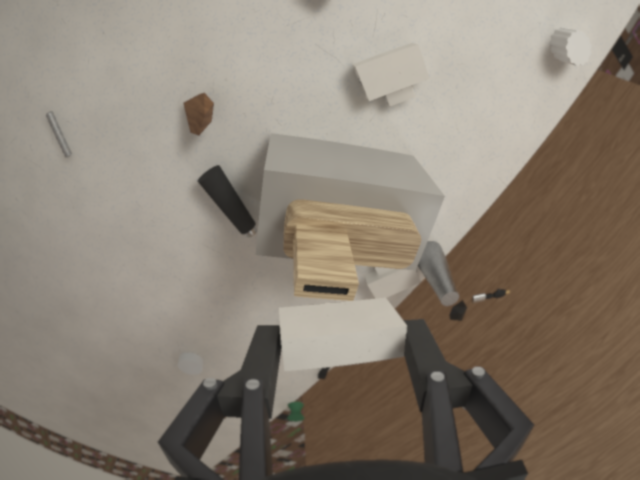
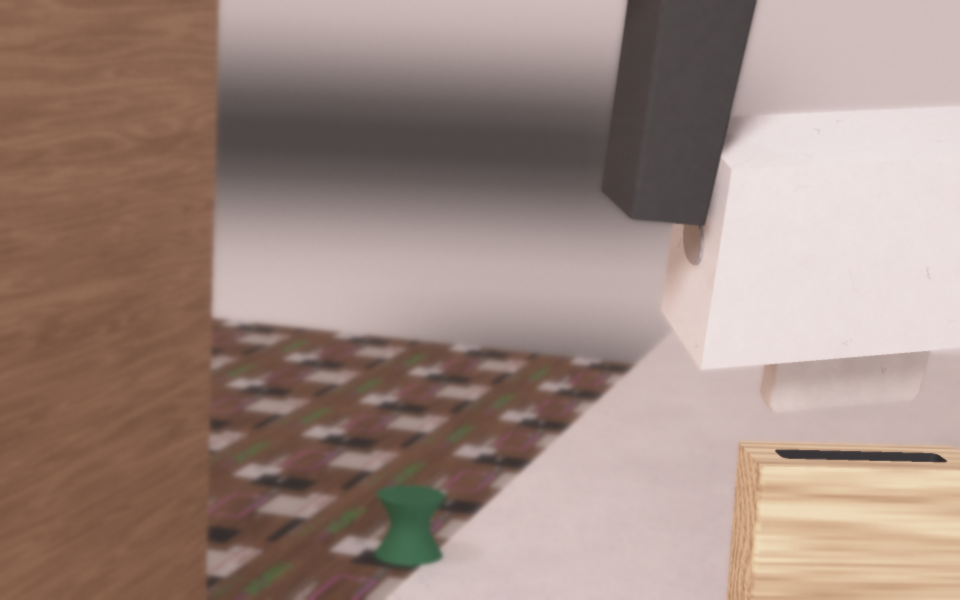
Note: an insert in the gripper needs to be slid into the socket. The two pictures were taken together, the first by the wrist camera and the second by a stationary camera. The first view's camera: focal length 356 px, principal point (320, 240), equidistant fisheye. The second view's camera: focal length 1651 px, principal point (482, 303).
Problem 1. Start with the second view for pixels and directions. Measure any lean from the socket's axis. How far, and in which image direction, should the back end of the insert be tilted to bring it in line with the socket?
6° to the left
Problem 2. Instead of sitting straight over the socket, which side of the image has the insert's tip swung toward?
Left
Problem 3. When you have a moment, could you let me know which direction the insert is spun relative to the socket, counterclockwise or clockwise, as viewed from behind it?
Counterclockwise
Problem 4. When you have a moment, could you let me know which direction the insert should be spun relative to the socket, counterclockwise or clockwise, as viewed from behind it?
Clockwise
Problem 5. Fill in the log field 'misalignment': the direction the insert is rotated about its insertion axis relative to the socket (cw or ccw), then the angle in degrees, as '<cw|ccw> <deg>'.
ccw 10
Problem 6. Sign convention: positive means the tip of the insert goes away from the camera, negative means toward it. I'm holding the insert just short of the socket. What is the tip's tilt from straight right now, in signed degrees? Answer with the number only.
19
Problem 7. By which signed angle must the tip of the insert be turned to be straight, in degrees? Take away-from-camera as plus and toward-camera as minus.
-19°
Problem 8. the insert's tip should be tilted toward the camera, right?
yes
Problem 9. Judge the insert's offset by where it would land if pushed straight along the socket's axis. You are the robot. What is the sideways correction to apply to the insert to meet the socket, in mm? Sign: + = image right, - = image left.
+3.5 mm
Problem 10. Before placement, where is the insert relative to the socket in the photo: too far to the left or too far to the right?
It's too far to the left.
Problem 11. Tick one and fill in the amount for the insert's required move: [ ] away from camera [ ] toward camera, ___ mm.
Toward camera, 3.9 mm
